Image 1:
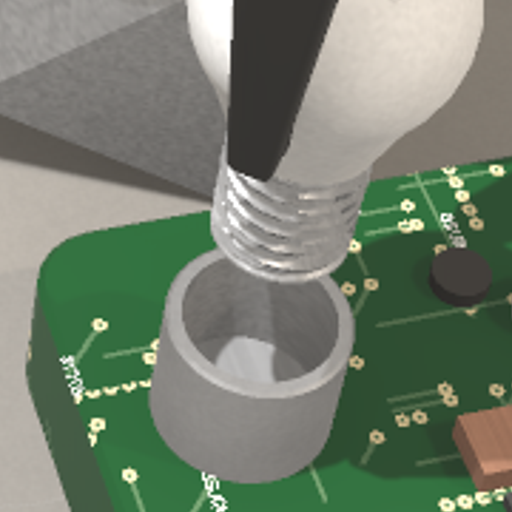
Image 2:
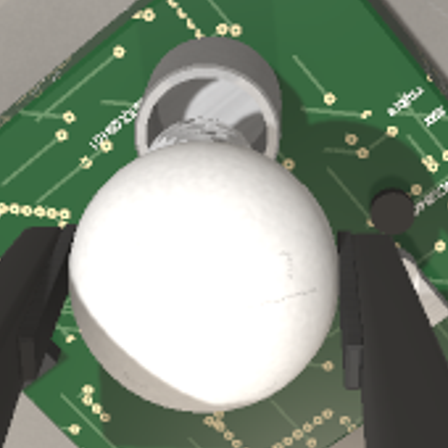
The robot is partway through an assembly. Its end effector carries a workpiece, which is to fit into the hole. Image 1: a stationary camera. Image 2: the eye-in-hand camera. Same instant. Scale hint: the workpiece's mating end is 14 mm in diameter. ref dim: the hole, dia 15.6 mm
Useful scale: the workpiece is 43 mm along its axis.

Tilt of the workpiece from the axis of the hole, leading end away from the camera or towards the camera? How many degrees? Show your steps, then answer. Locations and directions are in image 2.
Leading end at (200, 171)
30 mm back along its center line: (204, 276)
If it were straight, that would be at (178, 277)
The difference has a component of 5.9 px towards the camera
At about 9.42 px/mm, that's 5.9 / 9.42 = 0.6 mm
Its tail end leans asin(0.6 / 30) = 1° that way, so its leading end points away from the camera
So: 1° away
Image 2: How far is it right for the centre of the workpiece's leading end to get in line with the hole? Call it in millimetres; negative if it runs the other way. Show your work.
Leading end at (200, 171), hole at (206, 136)
Gap along the axis ≈ 13.2 mm
Pushed straight in, it lands at (207, 136)
Its miss has a component of 1.2 px right
Scale that way ≈ 7.84 px/mm
Offset = 1.2 / 7.84 = 0.2 mm
So: -0.2
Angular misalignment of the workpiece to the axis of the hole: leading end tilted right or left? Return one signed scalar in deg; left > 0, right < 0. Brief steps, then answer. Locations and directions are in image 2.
Leading end at (200, 171)
30 mm back along its center line: (204, 276)
If it were straight, that would be at (178, 277)
The difference has a component of 24.5 px right
At about 10.4 px/mm, that's 24.5 / 10.4 = 2.4 mm
Its tail end leans asin(2.4 / 30) = 5° that way, so its leading end points left
So: 5
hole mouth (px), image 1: (260, 316)
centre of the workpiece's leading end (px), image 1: (279, 232)
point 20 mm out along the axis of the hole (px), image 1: (289, 188)
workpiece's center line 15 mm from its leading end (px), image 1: (305, 121)
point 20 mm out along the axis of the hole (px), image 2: (194, 191)
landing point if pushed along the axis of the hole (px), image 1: (260, 315)
